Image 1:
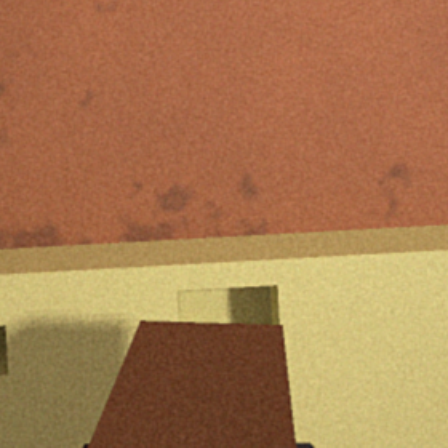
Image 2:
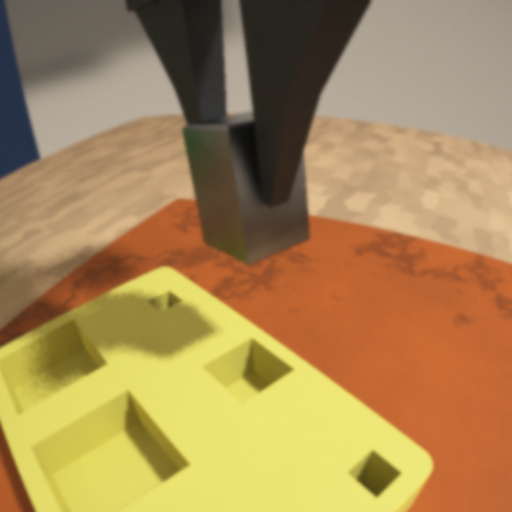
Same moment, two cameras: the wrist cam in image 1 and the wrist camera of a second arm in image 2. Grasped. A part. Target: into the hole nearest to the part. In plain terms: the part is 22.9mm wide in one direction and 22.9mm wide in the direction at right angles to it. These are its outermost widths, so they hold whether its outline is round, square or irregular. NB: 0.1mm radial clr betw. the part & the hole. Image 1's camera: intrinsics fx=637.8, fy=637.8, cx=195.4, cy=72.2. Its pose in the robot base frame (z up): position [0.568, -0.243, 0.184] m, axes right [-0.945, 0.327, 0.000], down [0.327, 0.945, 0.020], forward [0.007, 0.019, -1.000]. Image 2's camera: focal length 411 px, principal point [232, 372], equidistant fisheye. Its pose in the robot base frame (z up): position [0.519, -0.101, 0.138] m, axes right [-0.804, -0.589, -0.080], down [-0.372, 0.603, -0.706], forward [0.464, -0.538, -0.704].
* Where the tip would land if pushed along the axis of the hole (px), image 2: [261, 347]
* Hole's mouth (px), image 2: [247, 368]
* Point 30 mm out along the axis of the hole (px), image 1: [238, 409]
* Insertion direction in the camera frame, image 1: [0.00, -0.02, 1.00]
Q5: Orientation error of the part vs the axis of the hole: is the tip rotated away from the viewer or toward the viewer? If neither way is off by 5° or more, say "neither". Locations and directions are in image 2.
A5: neither
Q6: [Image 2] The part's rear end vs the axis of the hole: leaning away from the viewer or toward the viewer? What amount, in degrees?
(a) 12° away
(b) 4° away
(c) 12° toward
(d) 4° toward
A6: b
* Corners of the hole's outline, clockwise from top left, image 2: [201, 366], [251, 337], [295, 369], [242, 404]
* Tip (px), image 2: [256, 243]
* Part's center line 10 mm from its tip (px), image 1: [207, 425]
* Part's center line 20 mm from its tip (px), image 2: [248, 180]
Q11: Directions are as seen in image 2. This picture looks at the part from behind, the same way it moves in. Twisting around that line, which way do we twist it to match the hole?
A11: Counterclockwise.
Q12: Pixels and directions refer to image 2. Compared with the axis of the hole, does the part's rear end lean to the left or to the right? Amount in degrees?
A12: 4° left
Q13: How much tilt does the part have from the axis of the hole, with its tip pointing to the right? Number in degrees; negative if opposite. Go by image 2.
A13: 4
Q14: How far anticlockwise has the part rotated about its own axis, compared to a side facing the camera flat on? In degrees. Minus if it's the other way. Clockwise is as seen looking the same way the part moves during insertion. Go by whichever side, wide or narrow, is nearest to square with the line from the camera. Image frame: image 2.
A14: 35
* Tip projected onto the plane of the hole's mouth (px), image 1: [207, 294]
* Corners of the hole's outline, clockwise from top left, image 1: [176, 290], [277, 284], [283, 385], [182, 390]
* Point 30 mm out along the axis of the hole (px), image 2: [242, 296]
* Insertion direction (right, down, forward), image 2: [0.08, 0.71, 0.70]
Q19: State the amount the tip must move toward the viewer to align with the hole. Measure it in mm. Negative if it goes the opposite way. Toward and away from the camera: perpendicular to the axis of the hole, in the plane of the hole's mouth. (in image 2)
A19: 10.0
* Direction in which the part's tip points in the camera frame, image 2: [0.14, 0.74, 0.65]
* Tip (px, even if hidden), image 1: [211, 389]
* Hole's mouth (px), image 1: [229, 337]
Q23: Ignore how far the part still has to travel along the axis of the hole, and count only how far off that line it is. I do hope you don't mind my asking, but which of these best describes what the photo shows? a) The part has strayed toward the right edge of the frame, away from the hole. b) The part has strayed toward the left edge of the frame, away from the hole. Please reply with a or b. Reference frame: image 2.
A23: a
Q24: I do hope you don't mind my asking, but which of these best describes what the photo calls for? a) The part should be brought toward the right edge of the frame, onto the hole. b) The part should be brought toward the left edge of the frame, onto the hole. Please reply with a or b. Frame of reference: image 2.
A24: b
